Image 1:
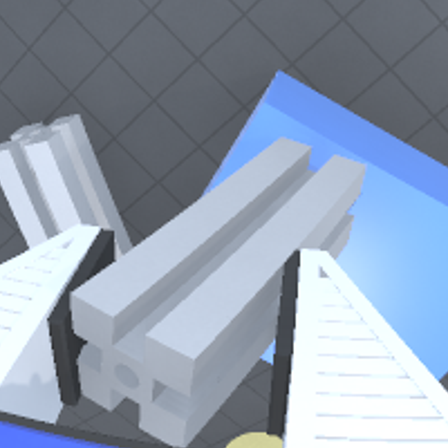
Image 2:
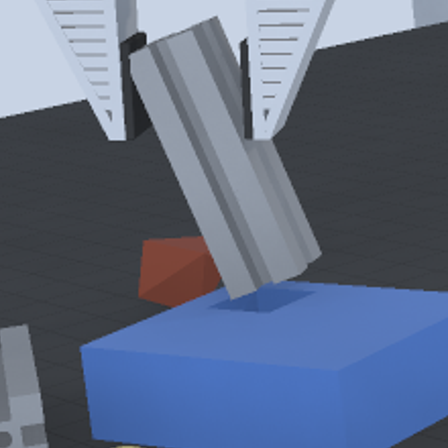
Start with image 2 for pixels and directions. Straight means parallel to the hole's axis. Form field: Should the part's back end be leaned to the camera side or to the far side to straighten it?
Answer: The back end should be leaned 5° to the camera side.
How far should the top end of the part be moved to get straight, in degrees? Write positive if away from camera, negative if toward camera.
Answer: -5°
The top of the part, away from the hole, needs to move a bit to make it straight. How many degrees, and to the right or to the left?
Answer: 17° to the right
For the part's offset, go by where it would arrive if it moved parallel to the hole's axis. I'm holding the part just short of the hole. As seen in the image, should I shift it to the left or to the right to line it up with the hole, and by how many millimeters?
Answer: To the left, 4.6 mm
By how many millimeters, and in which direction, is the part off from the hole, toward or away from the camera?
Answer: 5.4 mm away from the camera
